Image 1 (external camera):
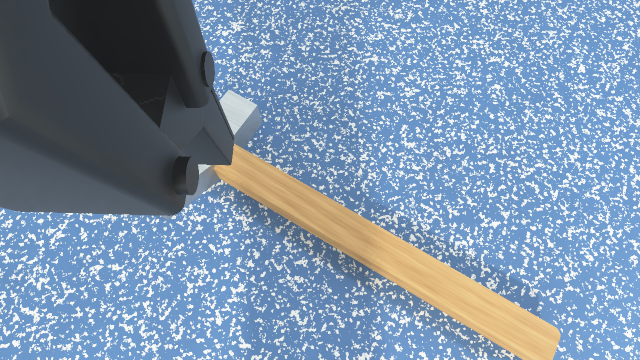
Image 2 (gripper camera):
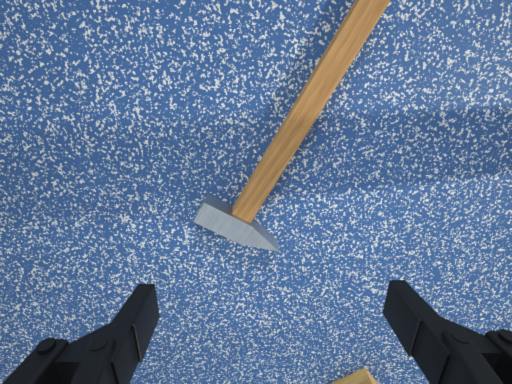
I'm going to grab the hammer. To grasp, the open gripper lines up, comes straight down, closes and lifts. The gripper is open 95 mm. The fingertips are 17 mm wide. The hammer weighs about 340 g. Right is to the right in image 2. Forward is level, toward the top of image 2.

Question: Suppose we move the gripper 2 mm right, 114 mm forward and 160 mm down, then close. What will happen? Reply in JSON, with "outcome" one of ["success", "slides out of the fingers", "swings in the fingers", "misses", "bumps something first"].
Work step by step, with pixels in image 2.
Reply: Open fingertips: (204, 47) and (319, 48)
Their height above the table: 6 mm
Way in: a finger hits the hammer at (324, 58).
Answer: {"outcome": "bumps something first"}

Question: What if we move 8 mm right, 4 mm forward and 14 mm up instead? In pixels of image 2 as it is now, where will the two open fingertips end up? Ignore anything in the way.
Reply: (166, 320) and (426, 315)

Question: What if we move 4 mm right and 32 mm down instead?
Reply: (185, 255) and (364, 253)
